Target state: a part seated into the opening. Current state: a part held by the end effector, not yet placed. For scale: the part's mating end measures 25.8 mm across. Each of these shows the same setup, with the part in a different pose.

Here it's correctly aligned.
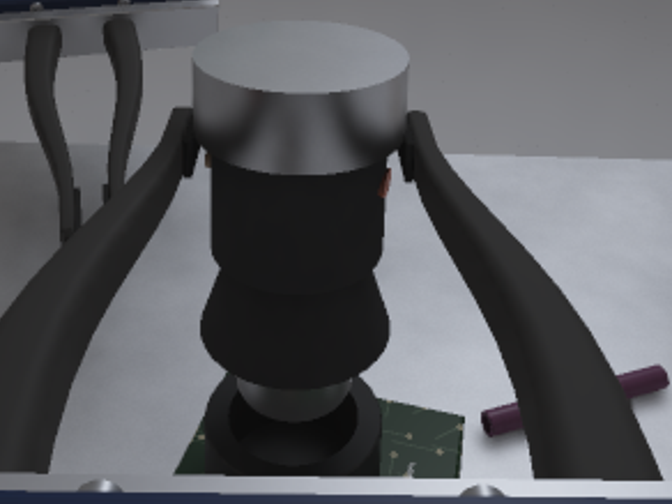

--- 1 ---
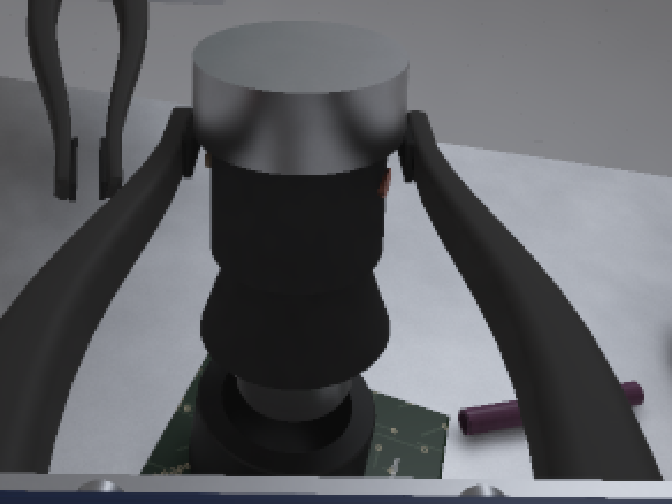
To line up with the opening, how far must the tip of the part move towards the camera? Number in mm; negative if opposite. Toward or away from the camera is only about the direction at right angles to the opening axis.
2.2
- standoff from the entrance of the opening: 3.0 mm

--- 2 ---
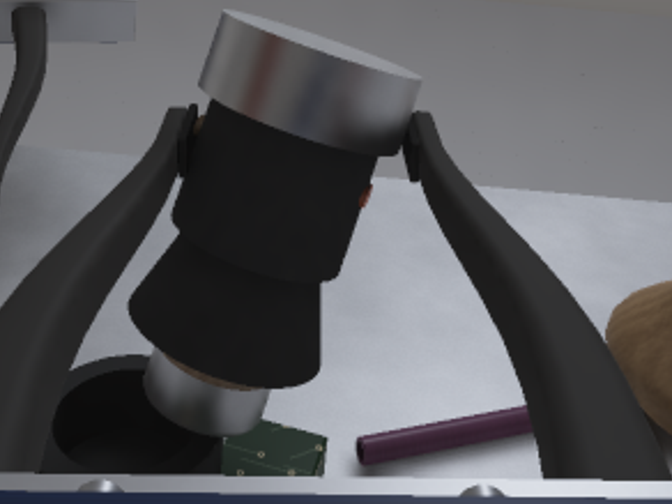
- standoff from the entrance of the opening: 3.9 mm

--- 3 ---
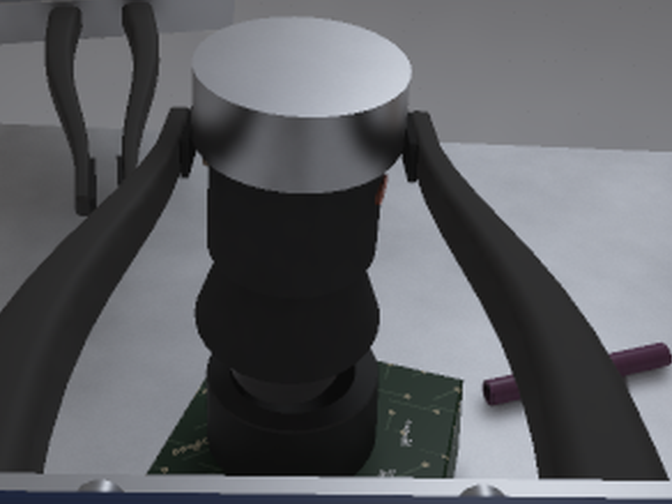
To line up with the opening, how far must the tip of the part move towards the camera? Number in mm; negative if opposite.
-0.3
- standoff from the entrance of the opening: 1.8 mm
